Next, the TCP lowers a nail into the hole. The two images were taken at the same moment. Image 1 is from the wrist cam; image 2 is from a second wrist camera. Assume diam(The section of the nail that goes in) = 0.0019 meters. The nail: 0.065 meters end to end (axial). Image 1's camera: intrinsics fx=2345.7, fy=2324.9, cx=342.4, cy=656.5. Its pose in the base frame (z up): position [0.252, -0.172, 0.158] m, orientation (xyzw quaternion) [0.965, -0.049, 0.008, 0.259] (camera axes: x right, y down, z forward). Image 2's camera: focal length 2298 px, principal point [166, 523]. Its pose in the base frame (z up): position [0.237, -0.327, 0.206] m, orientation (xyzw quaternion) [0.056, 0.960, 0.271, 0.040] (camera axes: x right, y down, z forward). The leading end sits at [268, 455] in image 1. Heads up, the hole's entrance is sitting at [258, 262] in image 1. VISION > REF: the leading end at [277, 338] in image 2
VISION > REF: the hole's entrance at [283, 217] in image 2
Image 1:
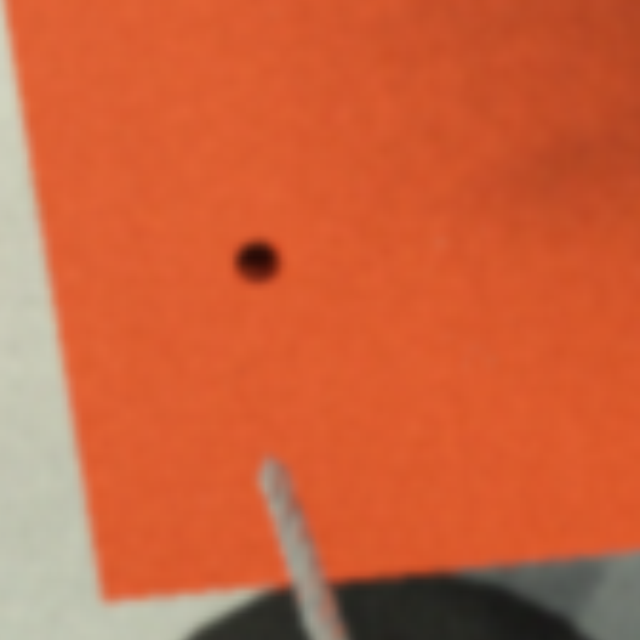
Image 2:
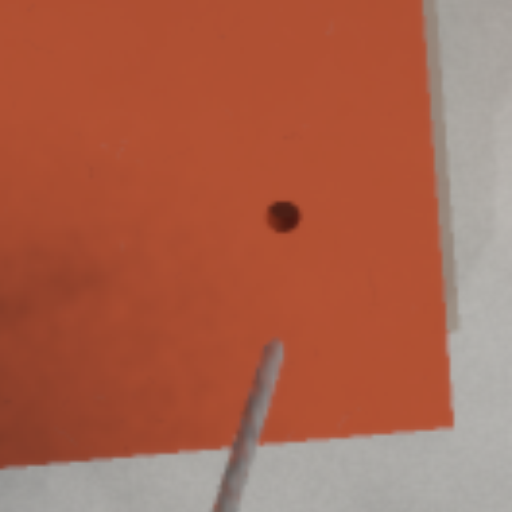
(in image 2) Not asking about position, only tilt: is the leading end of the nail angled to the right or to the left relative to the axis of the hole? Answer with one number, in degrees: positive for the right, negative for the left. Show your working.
Leading end at [277, 338]
20 mm back along its center line: [245, 444]
If it were straight, that would be at [276, 449]
The difference has a component of 31.4 px to the left
At about 12.24 px/mm, that's 31.4 / 12.24 = 2.6 mm
Its tail end leans asin(2.6 / 20) = 7° that way, so its leading end points to the right
=> +7

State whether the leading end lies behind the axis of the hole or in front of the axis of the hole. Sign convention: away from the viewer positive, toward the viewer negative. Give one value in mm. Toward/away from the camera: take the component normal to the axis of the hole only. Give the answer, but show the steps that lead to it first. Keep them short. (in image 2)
Image 2: leading end at [277, 338], hole at [283, 217]
Image 1: leading end at [268, 455], hole at [258, 262]
Let g be the gap along the axis, d the offset away from image 2's camera, and s the offset to the right in image 2
s ≈ -0.4 mm
In image 2 it looks 10.7 mm out along the axis: 0.41 g + 0.91 d = 10.7
In image 1 it looks 12.1 mm out along the axis: 0.35 g - 0.94 d - 0.02 s = 12.1
Solving: g = 29.9 mm, d = -1.7 mm
=> -1.7

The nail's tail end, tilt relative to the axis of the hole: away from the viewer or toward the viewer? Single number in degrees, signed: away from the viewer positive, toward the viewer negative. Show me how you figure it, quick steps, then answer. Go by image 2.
If it were straight, the nail would be seen about 27° from end-on
It's seen about 27° from end-on
Its tail end leans 27 - 27 = 0°
=> 0

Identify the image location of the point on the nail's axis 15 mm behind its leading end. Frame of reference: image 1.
[305, 568]

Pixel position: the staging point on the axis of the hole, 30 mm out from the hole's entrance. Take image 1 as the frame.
[262, 429]

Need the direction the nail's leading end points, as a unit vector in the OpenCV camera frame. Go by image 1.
[-0.17, -0.51, 0.84]

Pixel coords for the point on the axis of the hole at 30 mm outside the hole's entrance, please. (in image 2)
[282, 354]

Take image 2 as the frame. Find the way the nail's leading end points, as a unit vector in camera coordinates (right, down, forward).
[0.17, -0.50, 0.85]

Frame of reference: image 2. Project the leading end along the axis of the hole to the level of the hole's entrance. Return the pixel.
[279, 201]

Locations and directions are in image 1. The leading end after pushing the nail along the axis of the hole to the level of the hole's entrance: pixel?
[263, 284]

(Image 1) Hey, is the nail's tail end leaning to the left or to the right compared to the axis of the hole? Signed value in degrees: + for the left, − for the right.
-7

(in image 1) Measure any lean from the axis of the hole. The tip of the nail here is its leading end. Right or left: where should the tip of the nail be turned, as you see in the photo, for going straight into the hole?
right
